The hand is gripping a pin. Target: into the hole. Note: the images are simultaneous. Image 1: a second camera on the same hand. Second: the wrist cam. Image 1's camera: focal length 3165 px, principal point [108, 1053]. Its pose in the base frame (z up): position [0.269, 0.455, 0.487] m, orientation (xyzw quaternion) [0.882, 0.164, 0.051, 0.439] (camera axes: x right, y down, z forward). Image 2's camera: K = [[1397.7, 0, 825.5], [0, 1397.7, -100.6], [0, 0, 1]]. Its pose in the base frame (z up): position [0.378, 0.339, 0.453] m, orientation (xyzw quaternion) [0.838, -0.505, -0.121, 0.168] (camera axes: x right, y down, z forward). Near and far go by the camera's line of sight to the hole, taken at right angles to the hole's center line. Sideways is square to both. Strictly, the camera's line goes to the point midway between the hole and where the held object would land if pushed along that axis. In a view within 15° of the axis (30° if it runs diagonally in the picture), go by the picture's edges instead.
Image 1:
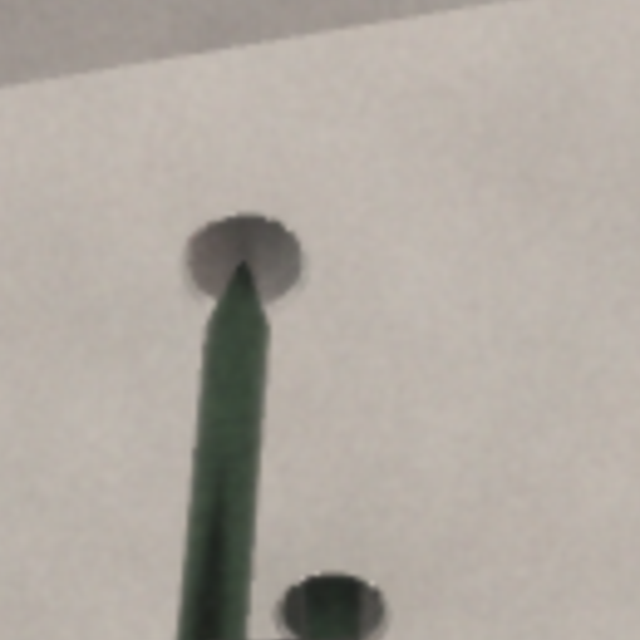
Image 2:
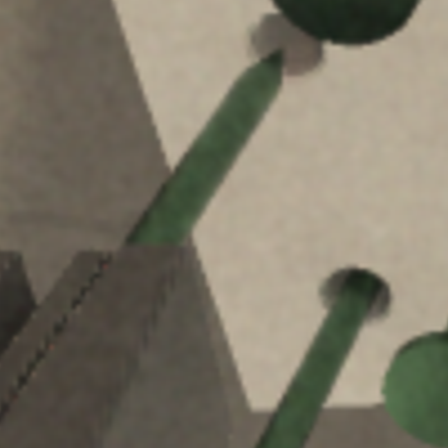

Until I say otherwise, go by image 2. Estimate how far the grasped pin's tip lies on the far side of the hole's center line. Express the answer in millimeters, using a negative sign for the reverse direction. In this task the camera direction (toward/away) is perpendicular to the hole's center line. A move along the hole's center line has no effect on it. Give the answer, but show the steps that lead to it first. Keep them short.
Image 2: tip at [281, 50], hole at [285, 48]
Image 1: tip at [243, 265], hole at [245, 267]
Let g be the gap along the axis, d the offset away from image 2's camera, and s the offset to the right in image 2
s ≈ -0.1 mm
In image 2 it looks 0.3 mm out along the axis: 0.6 g + 0.8 d = 0.3
In image 1 it looks -0.1 mm out along the axis: 0.62 g - 0.41 d + 0.67 s = -0.1
Solving: g = 0.1 mm, d = 0.3 mm
Answer: +0.3
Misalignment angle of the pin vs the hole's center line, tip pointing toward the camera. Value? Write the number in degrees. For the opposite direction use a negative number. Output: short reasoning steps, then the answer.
If it were straight, the pin would be seen about 37° from end-on
It's seen about 38° from end-on
Its back end leans 38 - 37 = 1° away from the camera, so its tip points toward the camera
Answer: +1
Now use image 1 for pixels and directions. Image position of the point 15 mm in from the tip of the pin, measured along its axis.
[226, 466]
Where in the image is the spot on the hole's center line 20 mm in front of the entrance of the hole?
[234, 529]
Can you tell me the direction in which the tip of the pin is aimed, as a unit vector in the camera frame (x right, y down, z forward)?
[0.08, -0.81, 0.58]
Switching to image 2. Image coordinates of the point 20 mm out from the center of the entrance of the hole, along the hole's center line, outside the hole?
[175, 191]
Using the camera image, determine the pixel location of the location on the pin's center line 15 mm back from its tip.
[210, 158]
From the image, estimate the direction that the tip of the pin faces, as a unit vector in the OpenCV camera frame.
[0.00, -0.43, 0.90]
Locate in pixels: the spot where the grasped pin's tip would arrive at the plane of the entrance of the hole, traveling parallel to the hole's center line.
[282, 49]
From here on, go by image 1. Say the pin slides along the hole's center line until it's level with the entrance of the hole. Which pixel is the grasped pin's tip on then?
[243, 263]
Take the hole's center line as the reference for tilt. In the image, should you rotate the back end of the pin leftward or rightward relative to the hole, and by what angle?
Rightward, 2°
